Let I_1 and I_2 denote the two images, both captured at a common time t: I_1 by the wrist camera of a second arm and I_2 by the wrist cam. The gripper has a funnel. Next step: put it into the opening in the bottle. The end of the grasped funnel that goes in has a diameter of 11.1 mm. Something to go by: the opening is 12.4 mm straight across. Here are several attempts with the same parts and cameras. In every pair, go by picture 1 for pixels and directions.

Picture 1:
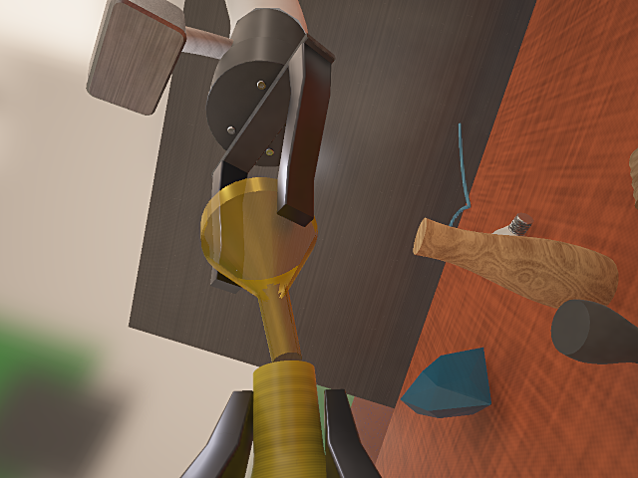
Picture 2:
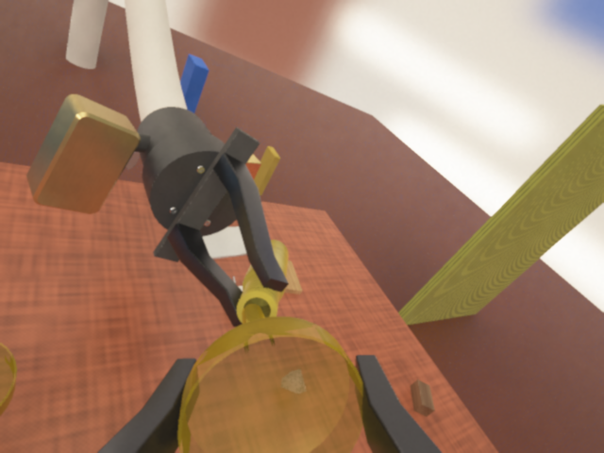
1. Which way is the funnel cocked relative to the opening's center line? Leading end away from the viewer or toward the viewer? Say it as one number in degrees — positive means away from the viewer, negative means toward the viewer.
-11
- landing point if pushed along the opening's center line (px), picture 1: (287, 369)

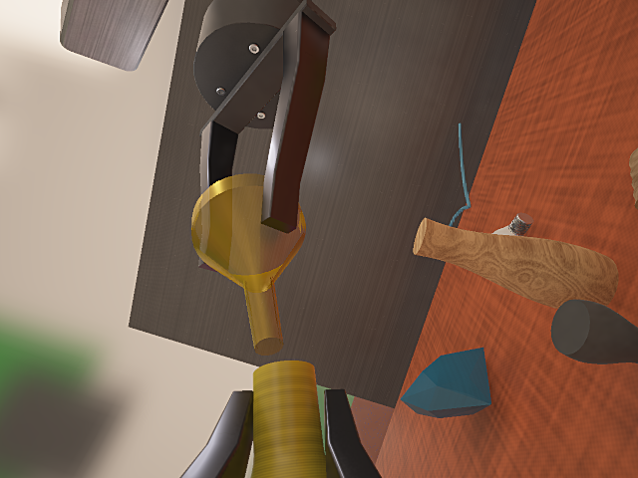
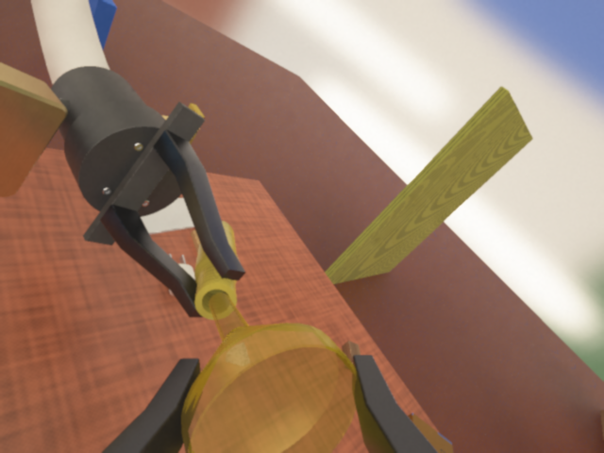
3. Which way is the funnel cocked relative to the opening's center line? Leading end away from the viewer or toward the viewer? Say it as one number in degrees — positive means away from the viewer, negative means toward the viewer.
-13
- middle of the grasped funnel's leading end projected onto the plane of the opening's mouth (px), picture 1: (270, 372)

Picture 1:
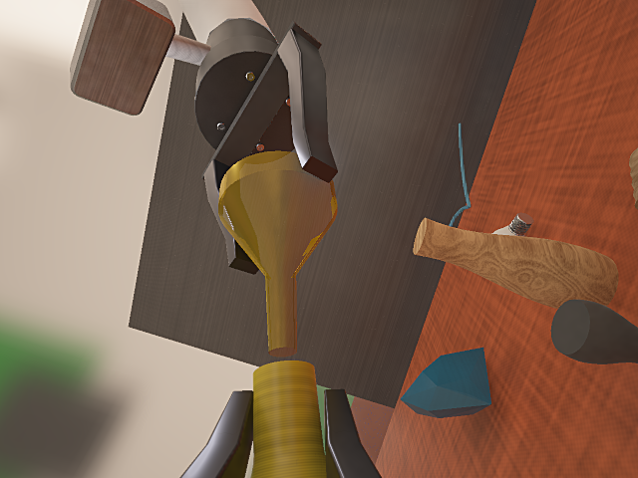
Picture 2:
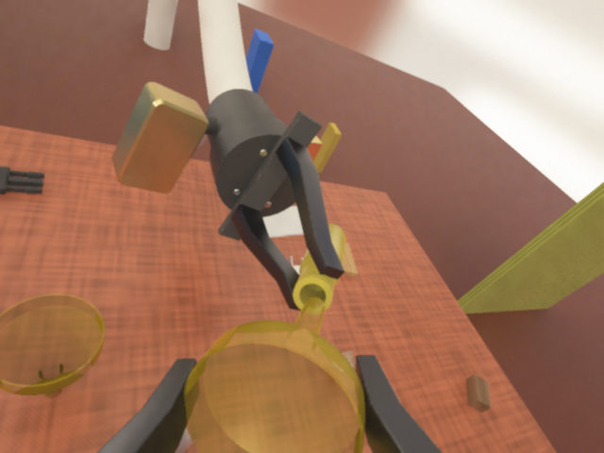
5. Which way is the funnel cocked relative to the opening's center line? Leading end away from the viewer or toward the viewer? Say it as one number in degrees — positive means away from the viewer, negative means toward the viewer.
3
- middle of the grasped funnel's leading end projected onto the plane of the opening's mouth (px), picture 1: (284, 375)

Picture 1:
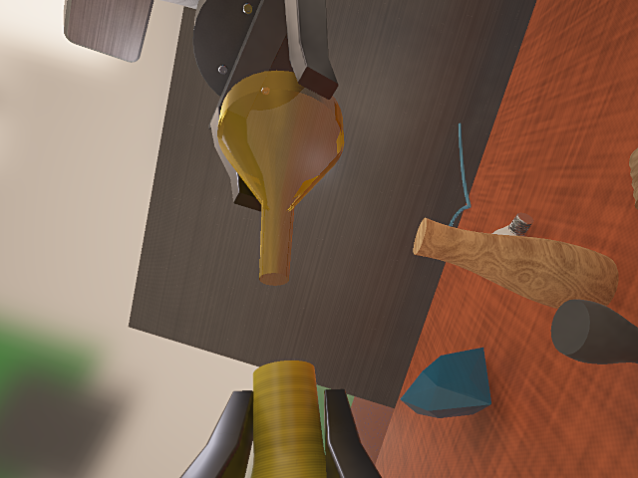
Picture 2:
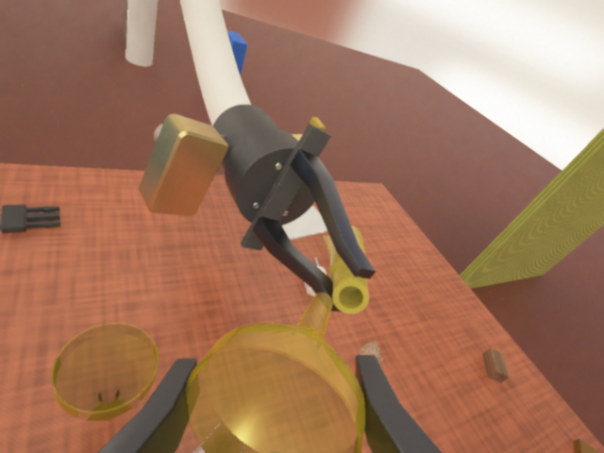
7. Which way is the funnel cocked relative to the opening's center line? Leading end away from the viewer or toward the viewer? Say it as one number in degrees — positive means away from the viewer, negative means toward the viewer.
8
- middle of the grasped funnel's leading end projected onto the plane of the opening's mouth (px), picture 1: (278, 352)
